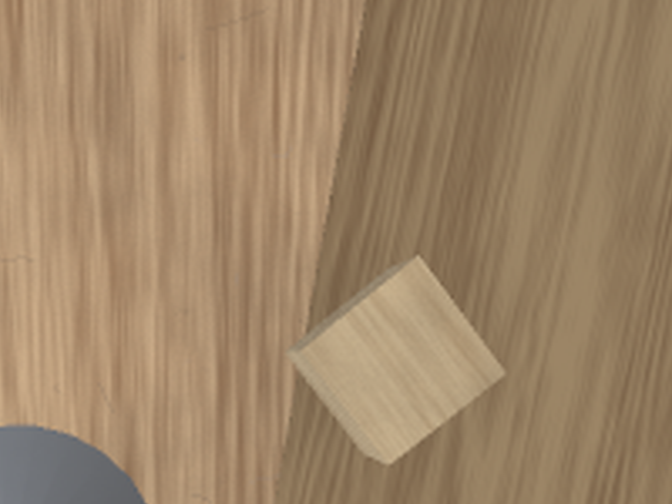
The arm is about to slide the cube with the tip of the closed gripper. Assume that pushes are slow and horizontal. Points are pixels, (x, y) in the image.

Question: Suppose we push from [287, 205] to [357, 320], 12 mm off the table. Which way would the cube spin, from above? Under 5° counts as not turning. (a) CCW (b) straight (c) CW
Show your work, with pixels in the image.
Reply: In the image, it goes mostly down.
The center of mass is at [388, 362].
The push's line passes through the center of mass.
Pushing down, through the center of mass, slides it with almost no turn.
Answer: b
